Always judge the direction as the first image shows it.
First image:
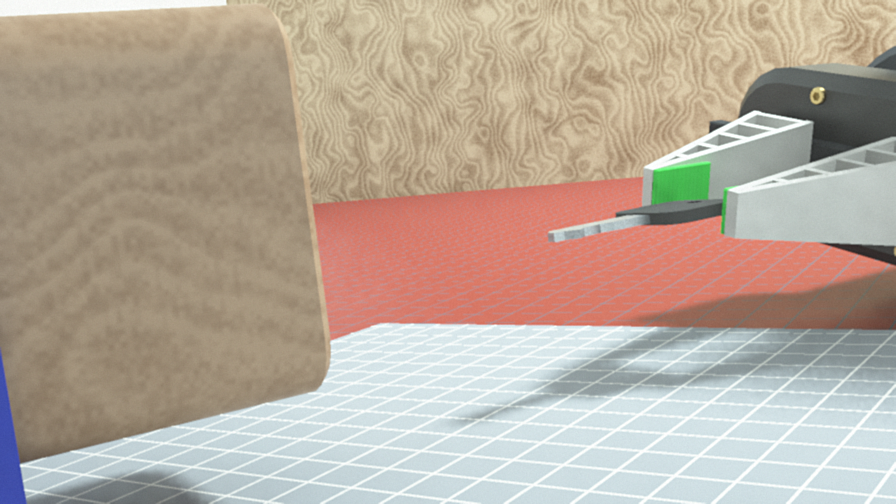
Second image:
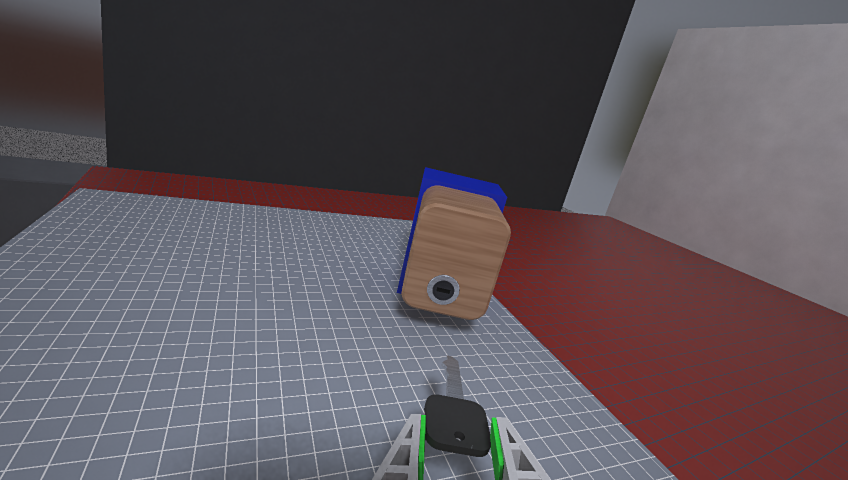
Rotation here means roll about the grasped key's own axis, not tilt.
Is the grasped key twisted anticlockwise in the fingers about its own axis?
yes

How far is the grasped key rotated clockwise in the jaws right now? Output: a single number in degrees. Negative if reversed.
-13

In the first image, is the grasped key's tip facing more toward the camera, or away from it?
toward
